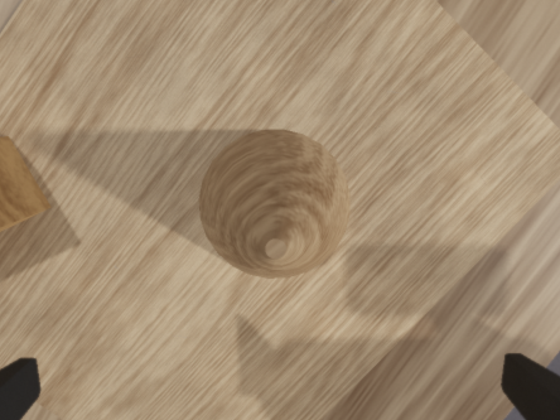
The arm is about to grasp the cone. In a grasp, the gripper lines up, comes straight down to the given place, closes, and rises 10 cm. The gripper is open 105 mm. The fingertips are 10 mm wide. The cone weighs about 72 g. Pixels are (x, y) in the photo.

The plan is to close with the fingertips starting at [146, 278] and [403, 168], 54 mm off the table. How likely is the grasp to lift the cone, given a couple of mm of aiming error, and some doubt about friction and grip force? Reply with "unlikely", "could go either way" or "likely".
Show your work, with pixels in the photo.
Way in: clear.
The fingers overlap it by 23 mm from their tips.
Width at the pads: 26 mm
Once gripped, the pads press on it about 25° from head-on.
Weight: about 72 g
Center of mass: [275, 215], 3 mm horizontally from the middle of where it's gripped
The pads can hold that.
Answer: likely
